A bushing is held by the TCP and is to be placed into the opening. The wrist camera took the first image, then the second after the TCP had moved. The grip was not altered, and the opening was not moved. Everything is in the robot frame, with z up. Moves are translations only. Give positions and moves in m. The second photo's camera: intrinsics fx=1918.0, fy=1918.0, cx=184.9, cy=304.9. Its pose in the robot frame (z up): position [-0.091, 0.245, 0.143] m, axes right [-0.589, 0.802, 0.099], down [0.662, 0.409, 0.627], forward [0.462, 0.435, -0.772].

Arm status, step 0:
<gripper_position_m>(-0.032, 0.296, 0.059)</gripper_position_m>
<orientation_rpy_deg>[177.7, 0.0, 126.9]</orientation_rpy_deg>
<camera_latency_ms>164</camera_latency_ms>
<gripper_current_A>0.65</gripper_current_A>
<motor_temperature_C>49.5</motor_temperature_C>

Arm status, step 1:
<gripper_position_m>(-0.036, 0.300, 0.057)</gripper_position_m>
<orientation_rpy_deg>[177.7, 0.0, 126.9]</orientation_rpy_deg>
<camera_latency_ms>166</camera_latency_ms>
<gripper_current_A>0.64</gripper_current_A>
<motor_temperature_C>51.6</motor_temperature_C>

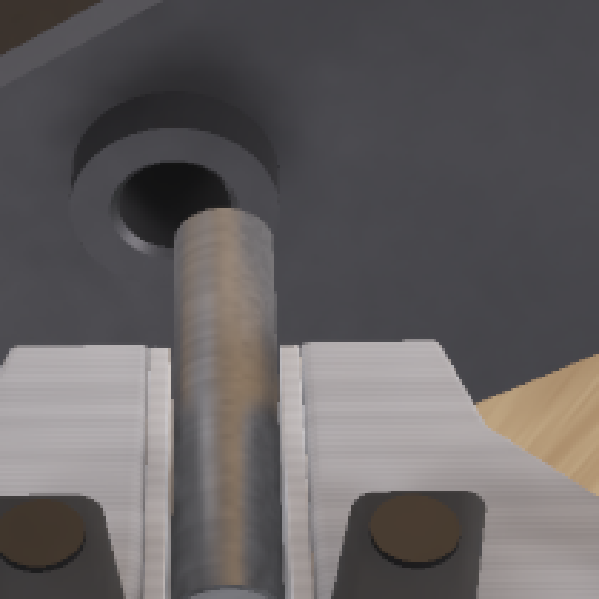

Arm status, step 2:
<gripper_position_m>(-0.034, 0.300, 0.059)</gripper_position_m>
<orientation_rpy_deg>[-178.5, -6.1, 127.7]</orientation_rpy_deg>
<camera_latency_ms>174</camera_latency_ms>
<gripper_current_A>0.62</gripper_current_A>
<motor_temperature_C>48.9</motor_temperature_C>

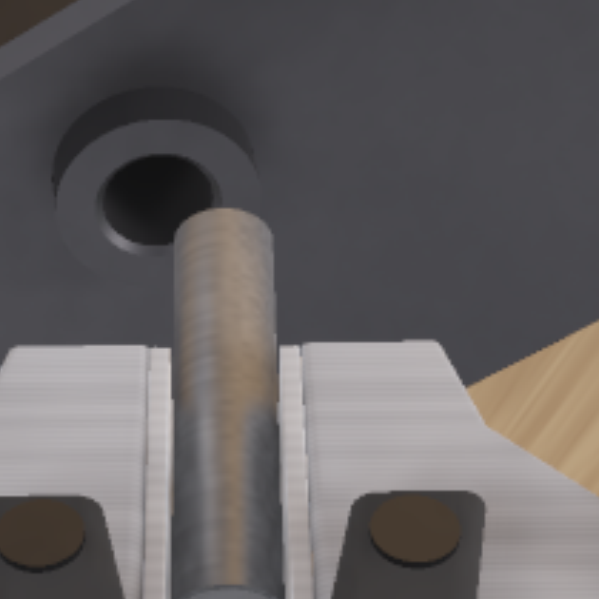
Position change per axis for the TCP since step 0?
(-0.002, 0.004, 0.000)
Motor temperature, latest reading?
48.9 C
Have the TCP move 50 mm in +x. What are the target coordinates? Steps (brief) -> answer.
Now at (-0.034, 0.300, 0.059)
Move by (0.050, 0.000, 0.000)
x: -0.034 + 0.050 = 0.016
y: 0.300 + 0.000 = 0.300
z: 0.059 + 0.000 = 0.059
Answer: (0.016, 0.300, 0.059)
